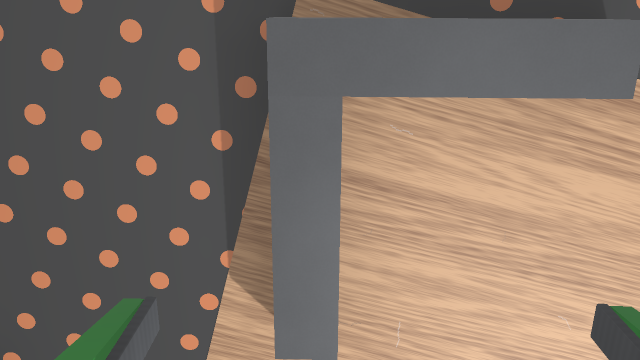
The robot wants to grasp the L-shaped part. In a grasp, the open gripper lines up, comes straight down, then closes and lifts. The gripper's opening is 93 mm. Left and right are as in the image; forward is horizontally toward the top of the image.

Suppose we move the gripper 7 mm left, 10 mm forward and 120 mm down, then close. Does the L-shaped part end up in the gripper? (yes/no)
yes

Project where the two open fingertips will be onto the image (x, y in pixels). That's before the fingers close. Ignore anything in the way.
(227, 137) and (444, 139)
